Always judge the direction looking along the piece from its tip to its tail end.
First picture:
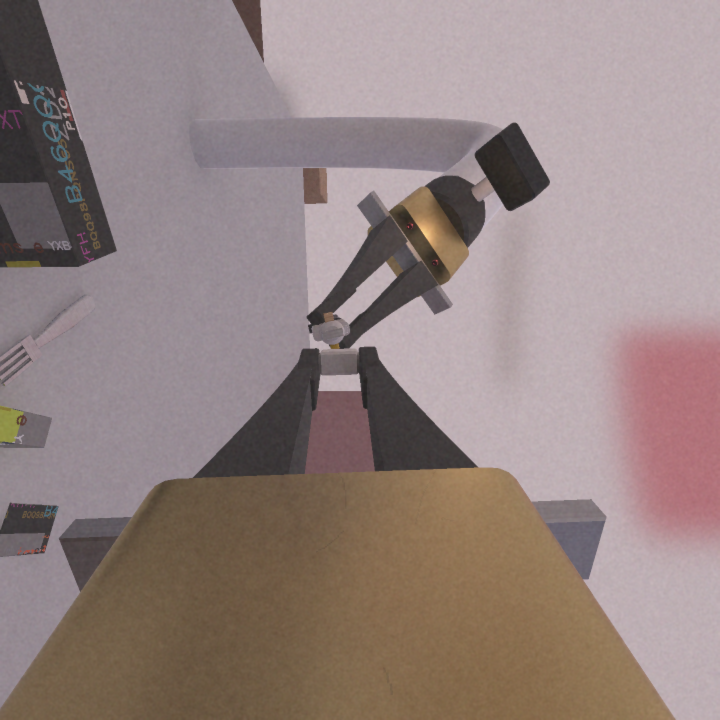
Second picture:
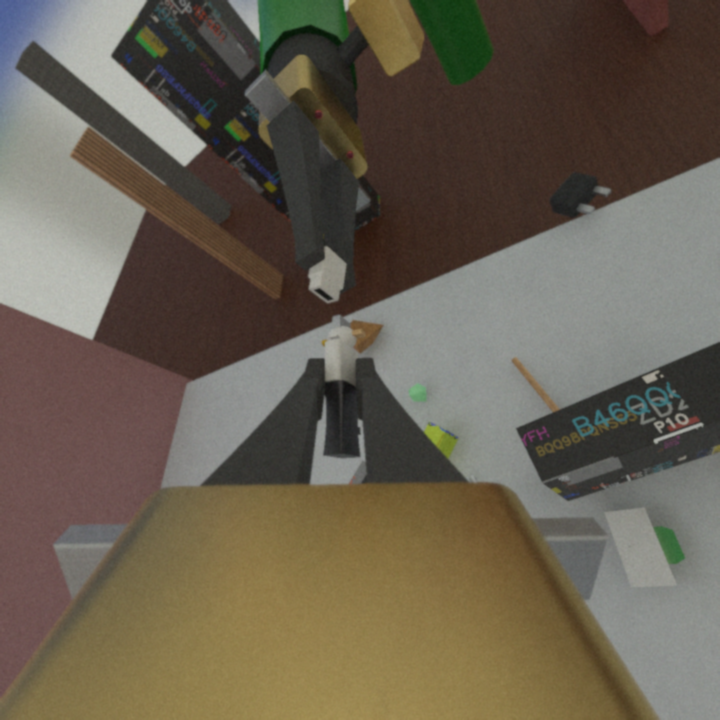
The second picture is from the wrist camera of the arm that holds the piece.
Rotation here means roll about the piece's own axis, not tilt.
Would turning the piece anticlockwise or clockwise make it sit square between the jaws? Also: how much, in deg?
anticlockwise, 26.8°
